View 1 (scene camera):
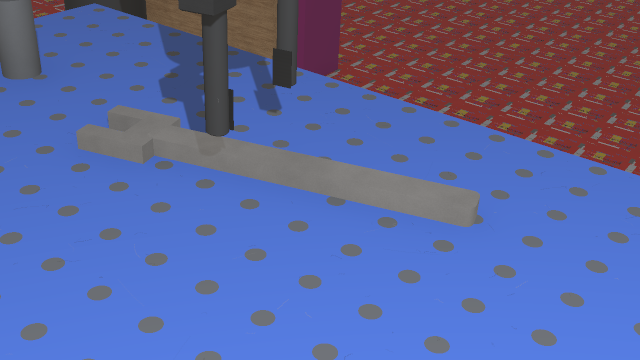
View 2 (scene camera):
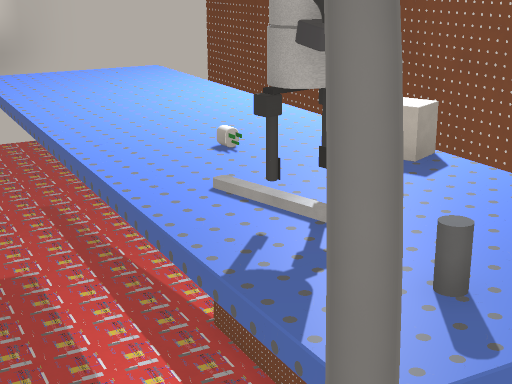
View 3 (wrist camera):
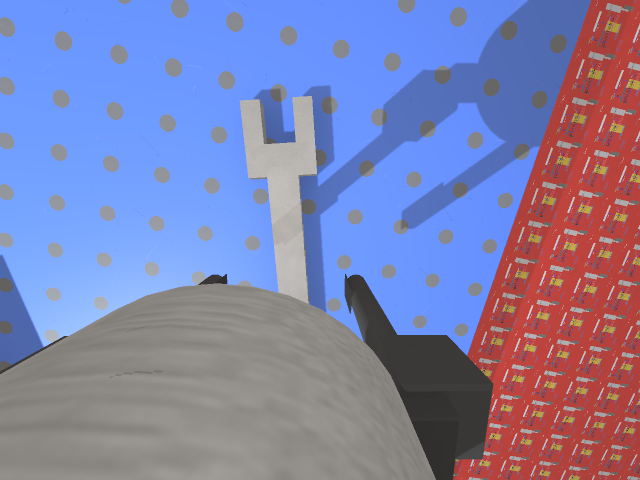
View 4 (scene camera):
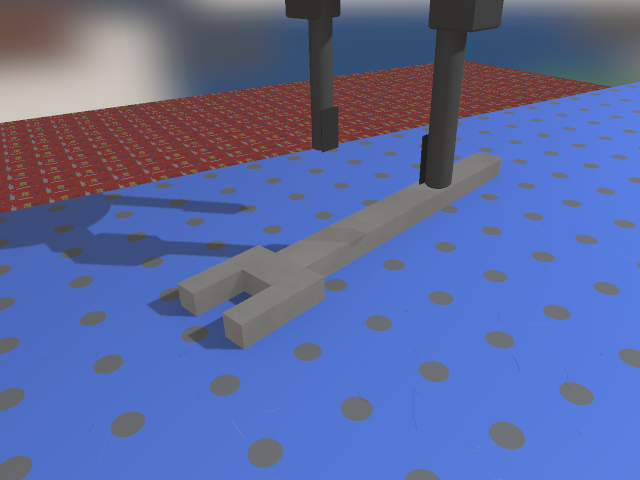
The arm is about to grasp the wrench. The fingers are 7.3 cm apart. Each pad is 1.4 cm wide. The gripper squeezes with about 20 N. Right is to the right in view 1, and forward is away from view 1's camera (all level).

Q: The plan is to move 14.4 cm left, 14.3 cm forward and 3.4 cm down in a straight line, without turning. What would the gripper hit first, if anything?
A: Nothing
